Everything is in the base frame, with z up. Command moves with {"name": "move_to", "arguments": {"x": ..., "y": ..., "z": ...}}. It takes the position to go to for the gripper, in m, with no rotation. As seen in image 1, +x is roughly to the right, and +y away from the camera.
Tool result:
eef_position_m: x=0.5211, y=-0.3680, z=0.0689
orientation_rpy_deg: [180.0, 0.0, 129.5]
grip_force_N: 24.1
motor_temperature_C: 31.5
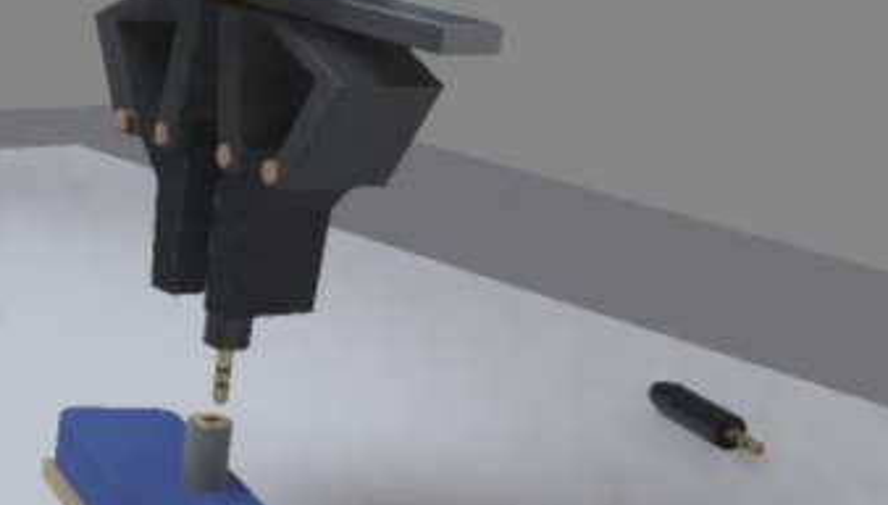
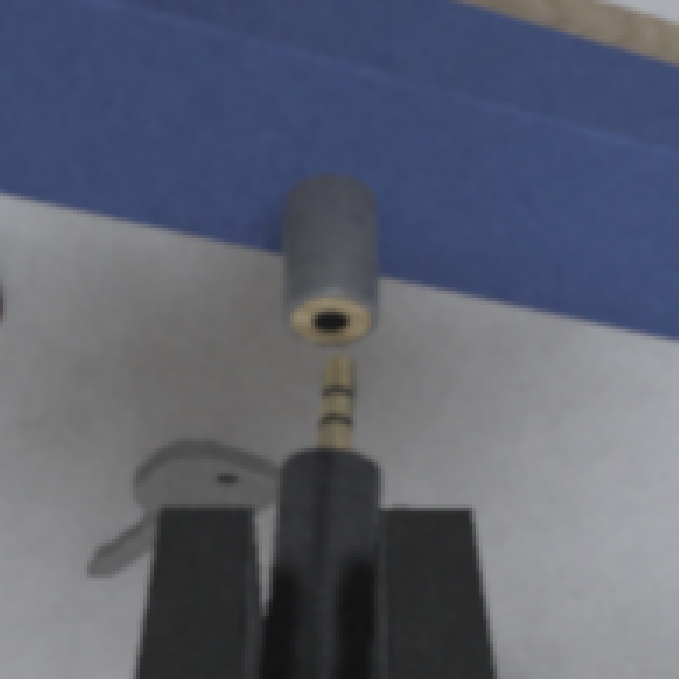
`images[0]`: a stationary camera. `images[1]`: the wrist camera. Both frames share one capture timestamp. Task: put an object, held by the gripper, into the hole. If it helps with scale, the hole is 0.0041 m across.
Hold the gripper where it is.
{"name": "move_to", "arguments": {"x": 0.5211, "y": -0.3680, "z": 0.0689}}

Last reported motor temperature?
31.5 C
